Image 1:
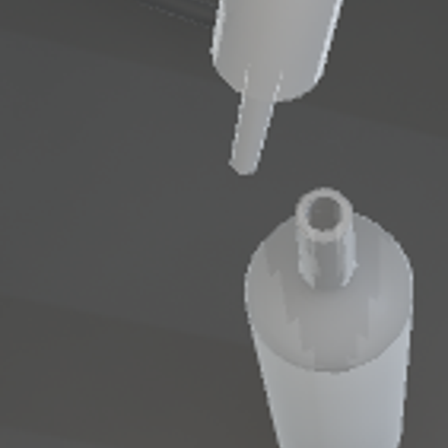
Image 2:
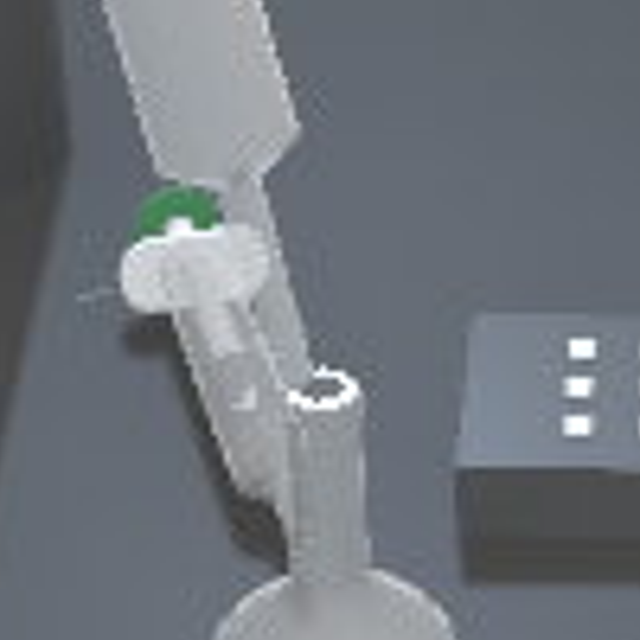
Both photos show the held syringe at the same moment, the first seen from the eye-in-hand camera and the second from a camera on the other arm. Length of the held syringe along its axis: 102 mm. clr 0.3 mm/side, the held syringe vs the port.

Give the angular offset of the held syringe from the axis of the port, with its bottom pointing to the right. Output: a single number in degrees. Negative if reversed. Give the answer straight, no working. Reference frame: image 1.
-12

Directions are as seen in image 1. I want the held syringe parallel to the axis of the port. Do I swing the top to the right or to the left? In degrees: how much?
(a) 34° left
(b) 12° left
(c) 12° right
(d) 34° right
b

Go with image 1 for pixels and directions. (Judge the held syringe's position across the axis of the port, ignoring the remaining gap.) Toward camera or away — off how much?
5.2 mm away from the camera.

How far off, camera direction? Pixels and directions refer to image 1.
5.2 mm too far from the camera.

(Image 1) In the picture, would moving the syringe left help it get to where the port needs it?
No

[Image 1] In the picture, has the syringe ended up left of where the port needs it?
Yes

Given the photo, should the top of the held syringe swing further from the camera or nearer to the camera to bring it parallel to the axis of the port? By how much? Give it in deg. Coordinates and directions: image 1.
Nearer, 9°

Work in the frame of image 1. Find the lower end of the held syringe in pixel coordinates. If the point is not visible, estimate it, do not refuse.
(243, 163)

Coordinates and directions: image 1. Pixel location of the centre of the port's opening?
(323, 214)

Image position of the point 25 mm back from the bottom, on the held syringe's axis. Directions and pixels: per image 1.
(270, 44)

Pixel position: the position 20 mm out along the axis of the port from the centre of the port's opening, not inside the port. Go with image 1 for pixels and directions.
(319, 154)

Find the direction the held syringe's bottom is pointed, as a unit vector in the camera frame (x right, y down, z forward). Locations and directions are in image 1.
[-0.18, 0.54, 0.82]

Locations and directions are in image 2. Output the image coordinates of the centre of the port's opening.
(320, 388)

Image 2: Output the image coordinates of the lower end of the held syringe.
(297, 381)

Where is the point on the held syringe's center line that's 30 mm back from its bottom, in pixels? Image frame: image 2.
(204, 74)

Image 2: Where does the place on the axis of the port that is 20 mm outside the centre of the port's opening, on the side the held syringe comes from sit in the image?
(311, 203)

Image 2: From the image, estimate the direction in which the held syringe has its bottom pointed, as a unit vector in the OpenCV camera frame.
[0.22, 0.88, 0.42]

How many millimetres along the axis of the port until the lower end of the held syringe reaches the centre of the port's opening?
7.5 mm

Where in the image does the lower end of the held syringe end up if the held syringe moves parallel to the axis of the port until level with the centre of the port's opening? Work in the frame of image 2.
(301, 450)

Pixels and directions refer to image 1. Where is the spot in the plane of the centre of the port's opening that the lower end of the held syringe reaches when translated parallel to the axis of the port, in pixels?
(247, 185)

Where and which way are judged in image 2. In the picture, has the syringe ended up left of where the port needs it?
Yes

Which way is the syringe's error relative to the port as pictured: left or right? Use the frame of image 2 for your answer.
Left
